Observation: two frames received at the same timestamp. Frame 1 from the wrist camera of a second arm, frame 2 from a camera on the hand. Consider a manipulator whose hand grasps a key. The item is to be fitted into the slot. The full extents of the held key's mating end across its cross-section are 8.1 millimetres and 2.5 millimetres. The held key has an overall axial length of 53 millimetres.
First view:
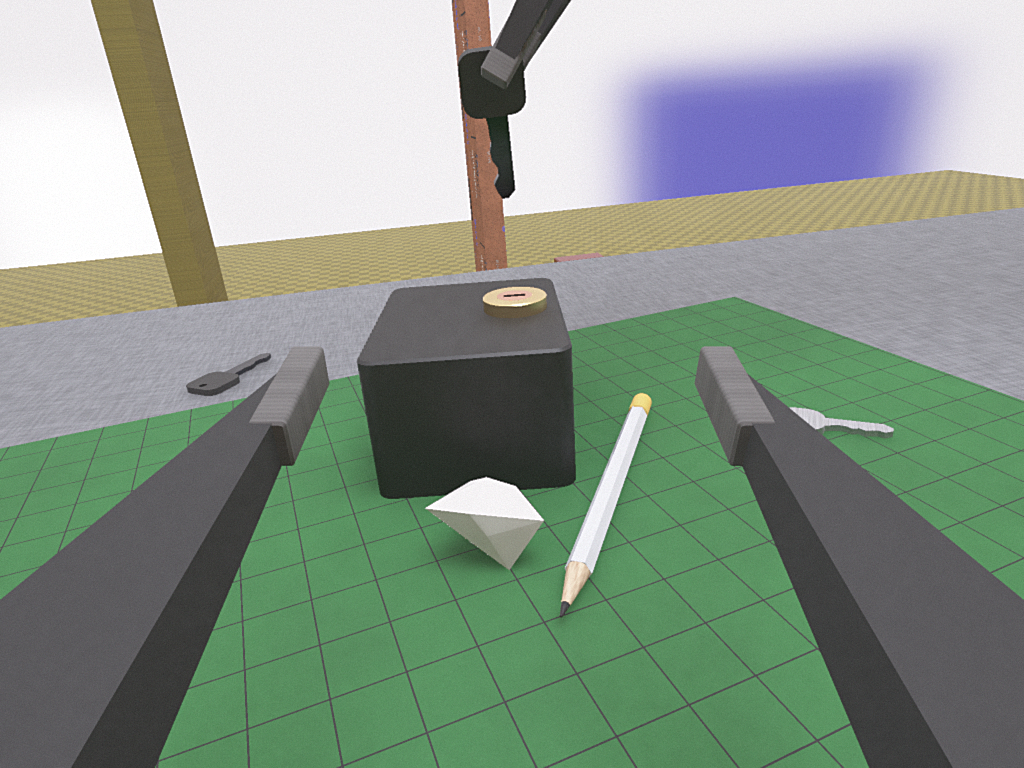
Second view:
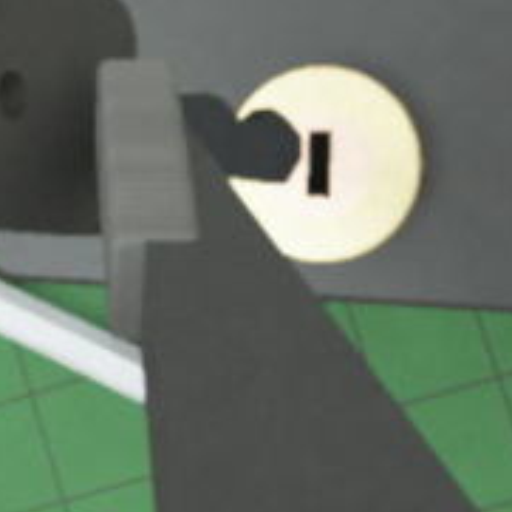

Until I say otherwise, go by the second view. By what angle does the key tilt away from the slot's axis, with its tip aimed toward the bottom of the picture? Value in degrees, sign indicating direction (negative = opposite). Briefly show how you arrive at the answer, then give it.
Tip at (291, 148)
30 mm back along its center line: (126, 119)
If it were straight, that would be at (235, 136)
The difference has a component of 20.1 px toward the top of the picture
At about 11.32 px/mm, that's 20.1 / 11.32 = 1.8 mm
Its tail end leans asin(1.8 / 30) = 3° that way, so its tip points toward the bottom of the picture
Answer: 3
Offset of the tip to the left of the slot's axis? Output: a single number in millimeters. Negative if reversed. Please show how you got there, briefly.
Tip at (291, 148), slot at (319, 163)
Gap along the axis ≈ 37.7 mm
Pushed straight in, it lands at (340, 157)
Its miss has a component of 21.0 px right
Scale that way ≈ 7.83 px/mm
Offset = 21.0 / 7.83 = 2.7 mm
Answer: -2.7
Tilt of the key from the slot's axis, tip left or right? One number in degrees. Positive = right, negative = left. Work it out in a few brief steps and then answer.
Tip at (291, 148)
30 mm back along its center line: (126, 119)
If it were straight, that would be at (235, 136)
The difference has a component of 113.3 px left
At about 11.02 px/mm, that's 113.3 / 11.02 = 10.3 mm
Its tail end leans asin(10.3 / 30) = 20° that way, so its tip points right
Answer: 20
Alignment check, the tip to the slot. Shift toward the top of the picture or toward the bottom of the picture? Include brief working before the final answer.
Tip at (291, 148), slot at (319, 163)
Gap along the axis ≈ 37.7 mm
Pushed straight in, it lands at (340, 157)
Its miss has a component of 5.8 px toward the top of the picture
Scale that way ≈ 7.79 px/mm
Offset = 5.8 / 7.79 = 0.7 mm
Answer: down
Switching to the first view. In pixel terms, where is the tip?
(505, 197)
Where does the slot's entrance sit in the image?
(514, 295)
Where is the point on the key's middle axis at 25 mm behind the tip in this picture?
(498, 132)
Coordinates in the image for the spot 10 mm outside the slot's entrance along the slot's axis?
(512, 270)
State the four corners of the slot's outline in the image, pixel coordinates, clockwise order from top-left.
(503, 295), (525, 293), (525, 295), (503, 297)
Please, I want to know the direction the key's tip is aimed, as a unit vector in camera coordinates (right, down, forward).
[0.10, 0.71, 0.70]
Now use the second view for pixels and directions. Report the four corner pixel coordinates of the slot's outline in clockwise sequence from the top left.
(308, 129), (332, 129), (330, 198), (305, 197)
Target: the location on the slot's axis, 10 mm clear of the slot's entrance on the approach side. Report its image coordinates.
(307, 161)
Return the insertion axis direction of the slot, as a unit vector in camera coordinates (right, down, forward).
[0.33, 0.03, 0.94]
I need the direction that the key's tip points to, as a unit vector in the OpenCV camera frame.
[0.63, 0.09, 0.77]
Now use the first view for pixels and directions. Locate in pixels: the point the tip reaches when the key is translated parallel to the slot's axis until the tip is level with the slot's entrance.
(512, 293)
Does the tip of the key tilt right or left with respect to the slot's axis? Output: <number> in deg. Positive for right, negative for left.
2
